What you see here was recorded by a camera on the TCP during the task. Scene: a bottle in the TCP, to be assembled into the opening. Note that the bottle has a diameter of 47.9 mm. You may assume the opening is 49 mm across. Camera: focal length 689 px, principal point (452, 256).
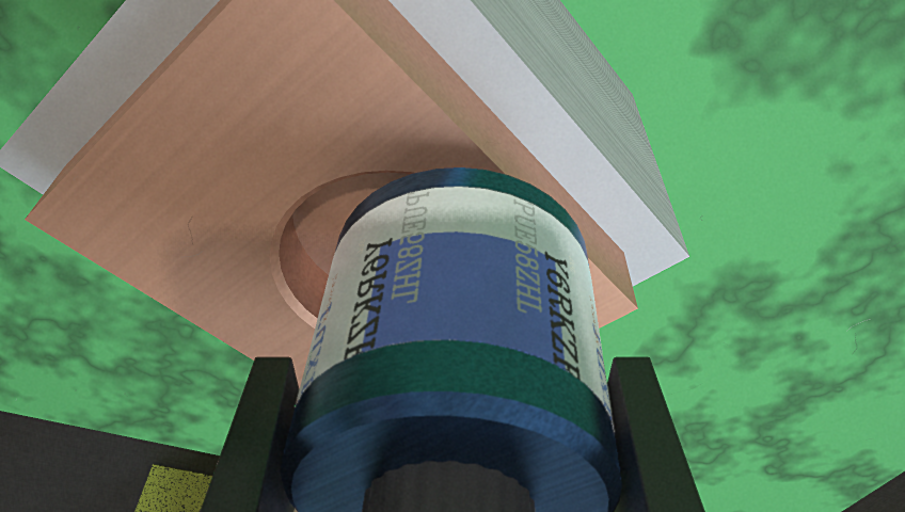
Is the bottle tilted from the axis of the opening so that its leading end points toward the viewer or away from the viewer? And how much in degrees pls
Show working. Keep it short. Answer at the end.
If it were straight, the bottle would be seen about 43° from end-on
It's seen about 43° from end-on
Its rear end leans 43 - 43 = 0°
Final answer: 0°
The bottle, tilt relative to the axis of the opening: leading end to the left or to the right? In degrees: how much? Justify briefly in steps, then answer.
Leading end at (461, 263)
30 mm back along its center line: (454, 390)
If it were straight, that would be at (459, 390)
The difference has a component of 4.8 px to the left
At about 6.19 px/mm, that's 4.8 / 6.19 = 0.8 mm
Its rear end leans asin(0.8 / 30) = 2° that way, so its leading end points to the right
Final answer: 2° right
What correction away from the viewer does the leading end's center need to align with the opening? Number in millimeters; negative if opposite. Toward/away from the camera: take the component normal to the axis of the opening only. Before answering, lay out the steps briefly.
Leading end at (461, 263), opening at (396, 274)
Gap along the axis ≈ 5.2 mm
Pushed straight in, it lands at (461, 245)
Its miss has a component of 32.2 px toward the viewer
Scale that way ≈ 3.62 px/mm
Offset = 32.2 / 3.62 = 8.9 mm
Final answer: 8.9
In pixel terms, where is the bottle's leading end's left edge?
(348, 254)
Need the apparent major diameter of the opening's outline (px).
238
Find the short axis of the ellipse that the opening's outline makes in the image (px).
171
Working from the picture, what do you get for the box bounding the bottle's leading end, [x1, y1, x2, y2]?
[349, 170, 575, 338]
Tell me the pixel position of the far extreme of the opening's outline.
(395, 350)
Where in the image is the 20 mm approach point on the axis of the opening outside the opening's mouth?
(388, 348)
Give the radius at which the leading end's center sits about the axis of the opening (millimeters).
15.6
